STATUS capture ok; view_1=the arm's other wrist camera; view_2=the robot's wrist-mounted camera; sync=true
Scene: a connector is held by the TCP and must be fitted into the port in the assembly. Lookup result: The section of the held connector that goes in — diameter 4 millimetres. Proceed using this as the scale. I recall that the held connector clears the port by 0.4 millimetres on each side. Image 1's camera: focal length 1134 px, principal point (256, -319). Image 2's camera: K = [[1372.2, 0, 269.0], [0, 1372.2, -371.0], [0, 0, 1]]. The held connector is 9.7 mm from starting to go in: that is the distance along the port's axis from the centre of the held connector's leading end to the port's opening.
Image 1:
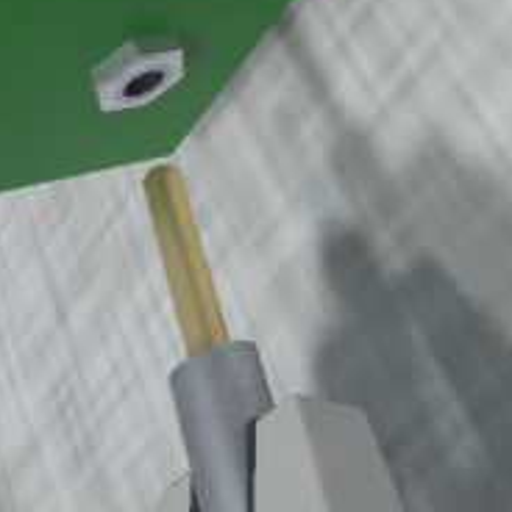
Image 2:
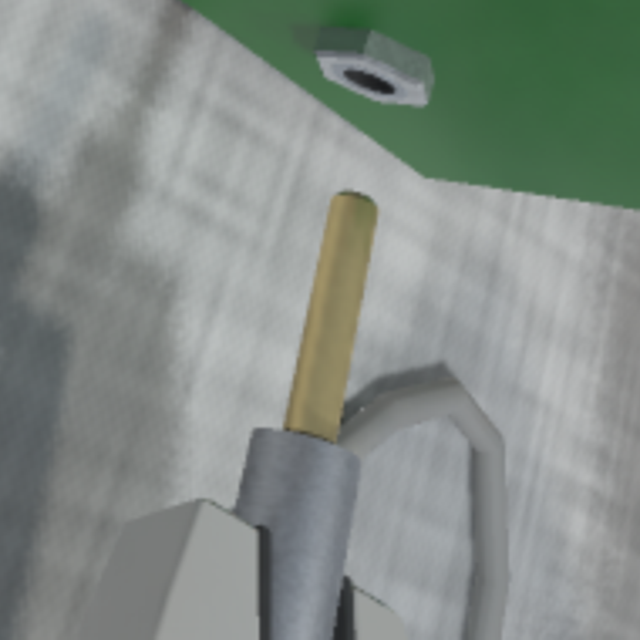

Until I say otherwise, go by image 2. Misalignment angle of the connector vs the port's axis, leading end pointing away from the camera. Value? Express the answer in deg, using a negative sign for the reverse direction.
6

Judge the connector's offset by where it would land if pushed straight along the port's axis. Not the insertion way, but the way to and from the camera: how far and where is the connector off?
2 mm too close to the camera

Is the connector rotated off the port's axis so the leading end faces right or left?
Left

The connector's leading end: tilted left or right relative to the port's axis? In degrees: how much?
6° left

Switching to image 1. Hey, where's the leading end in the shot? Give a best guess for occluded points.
(159, 171)

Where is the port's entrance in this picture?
(143, 83)

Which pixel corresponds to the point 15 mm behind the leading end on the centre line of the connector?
(202, 327)

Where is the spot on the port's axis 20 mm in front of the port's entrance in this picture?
(223, 265)

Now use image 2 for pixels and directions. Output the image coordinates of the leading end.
(356, 197)

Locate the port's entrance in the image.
(369, 81)

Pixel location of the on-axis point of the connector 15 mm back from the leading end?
(315, 401)

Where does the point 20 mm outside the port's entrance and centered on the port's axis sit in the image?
(292, 326)

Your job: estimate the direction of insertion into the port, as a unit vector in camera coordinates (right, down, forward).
[0.34, -0.78, 0.53]

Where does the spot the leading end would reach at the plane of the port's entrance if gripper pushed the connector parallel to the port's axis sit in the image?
(391, 82)

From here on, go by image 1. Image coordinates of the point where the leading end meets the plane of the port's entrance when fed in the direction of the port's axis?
(123, 87)

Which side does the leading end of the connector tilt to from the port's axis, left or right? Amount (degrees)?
7° right

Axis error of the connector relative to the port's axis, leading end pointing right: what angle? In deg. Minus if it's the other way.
7

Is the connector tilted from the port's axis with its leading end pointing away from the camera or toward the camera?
Away
